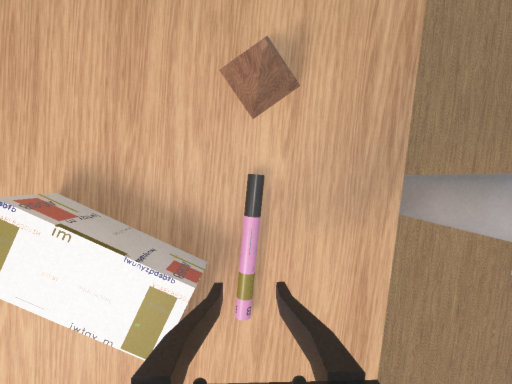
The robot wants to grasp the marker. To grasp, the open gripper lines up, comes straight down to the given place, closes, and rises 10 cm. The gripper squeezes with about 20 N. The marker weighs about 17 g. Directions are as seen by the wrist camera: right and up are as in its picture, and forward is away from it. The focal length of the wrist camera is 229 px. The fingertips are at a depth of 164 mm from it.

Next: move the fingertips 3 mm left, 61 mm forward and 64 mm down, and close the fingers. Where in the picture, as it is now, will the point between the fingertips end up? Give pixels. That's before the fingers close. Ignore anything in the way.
[248, 328]

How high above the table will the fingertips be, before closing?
11 mm

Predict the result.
The fingers miss it, and close on air.
